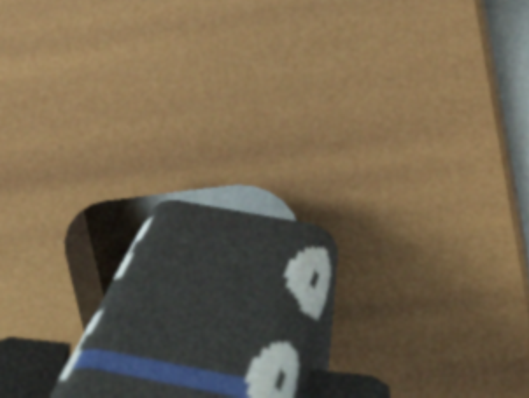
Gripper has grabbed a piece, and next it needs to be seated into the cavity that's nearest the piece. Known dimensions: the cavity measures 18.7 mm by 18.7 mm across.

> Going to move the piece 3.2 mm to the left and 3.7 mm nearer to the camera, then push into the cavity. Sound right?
Not yet. That move goes the wrong way. Tilt the piece's rear end 5.4 deg to the right and 2.8 deg nearer to the camera, pivoting on its leading end. Roll it 14.6 deg anticlockwise, as seen from its rear end. Shift the piece 3.2 mm to the left and 3.7 mm further from the camera. Then guide it straight in.
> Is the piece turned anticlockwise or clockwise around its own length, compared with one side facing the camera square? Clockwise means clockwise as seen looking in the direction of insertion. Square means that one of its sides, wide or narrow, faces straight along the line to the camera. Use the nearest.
anticlockwise
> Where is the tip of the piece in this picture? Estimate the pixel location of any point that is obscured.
(238, 296)
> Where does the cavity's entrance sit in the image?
(193, 300)
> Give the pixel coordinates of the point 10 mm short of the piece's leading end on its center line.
(205, 377)
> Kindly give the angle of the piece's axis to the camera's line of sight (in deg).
35.8 deg
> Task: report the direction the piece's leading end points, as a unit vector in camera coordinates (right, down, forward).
[0.22, -0.27, 0.94]
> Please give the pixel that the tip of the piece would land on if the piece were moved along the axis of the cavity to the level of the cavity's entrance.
(244, 270)
